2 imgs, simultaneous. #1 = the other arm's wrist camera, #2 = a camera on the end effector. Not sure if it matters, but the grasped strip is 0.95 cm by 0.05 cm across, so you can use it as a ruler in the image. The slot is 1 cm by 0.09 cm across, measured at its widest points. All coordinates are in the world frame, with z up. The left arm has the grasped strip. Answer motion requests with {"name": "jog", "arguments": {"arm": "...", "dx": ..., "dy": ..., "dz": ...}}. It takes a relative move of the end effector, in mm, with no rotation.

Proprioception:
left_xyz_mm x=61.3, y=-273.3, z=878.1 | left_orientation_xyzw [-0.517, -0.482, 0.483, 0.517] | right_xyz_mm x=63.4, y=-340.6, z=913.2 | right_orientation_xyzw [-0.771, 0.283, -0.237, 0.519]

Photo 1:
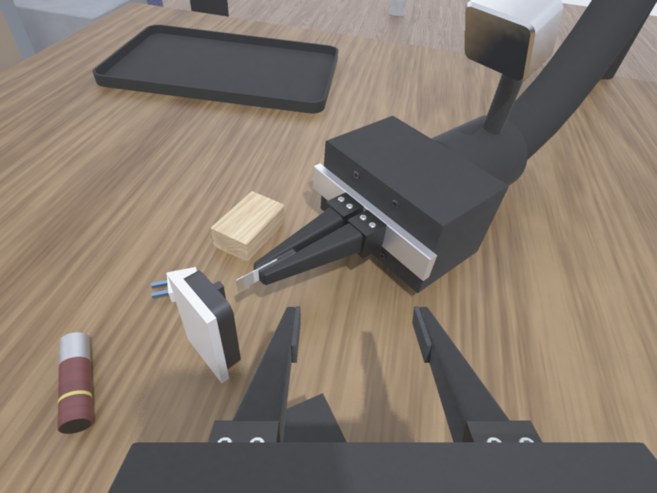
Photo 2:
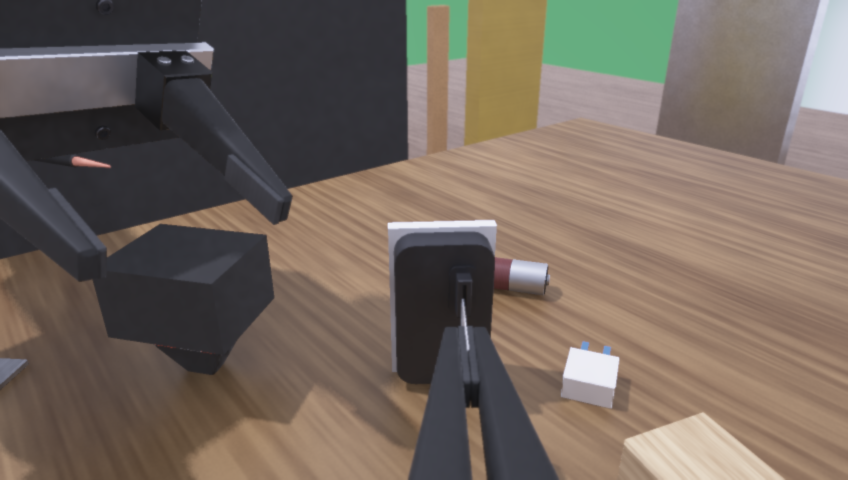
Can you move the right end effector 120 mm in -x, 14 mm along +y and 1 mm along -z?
{"name": "jog", "arguments": {"arm": "right", "dx": -120.0, "dy": 14.0, "dz": -1.0}}
